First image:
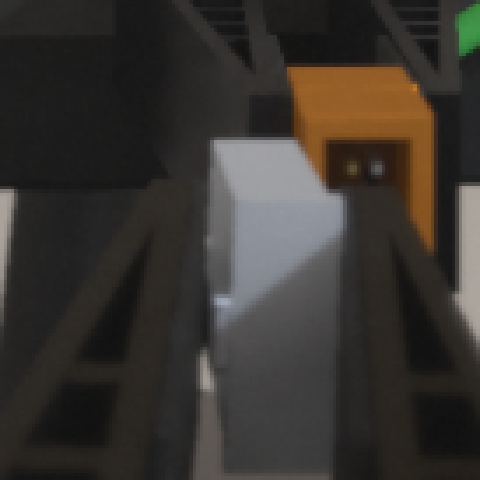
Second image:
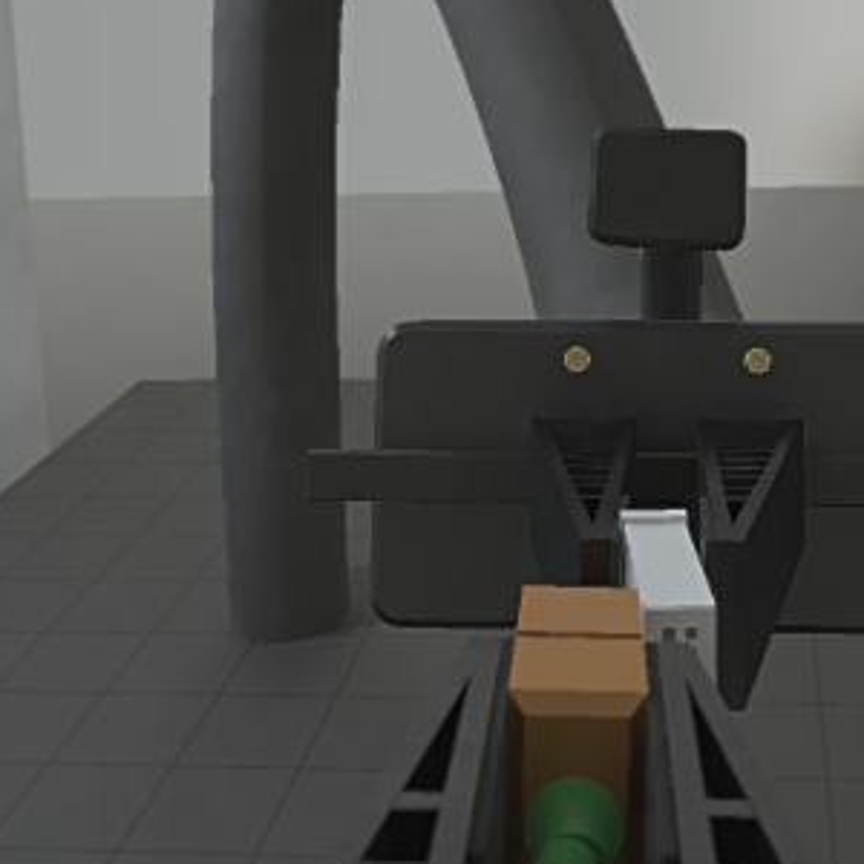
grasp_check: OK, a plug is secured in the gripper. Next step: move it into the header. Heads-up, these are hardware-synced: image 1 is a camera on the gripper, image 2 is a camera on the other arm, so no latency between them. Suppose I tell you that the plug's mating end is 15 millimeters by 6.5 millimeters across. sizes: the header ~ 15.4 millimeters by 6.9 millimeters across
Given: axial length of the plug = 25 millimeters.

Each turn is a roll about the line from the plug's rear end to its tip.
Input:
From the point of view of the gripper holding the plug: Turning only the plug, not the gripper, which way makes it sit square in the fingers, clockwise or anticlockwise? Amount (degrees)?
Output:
0 deg
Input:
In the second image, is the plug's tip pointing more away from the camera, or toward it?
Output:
toward
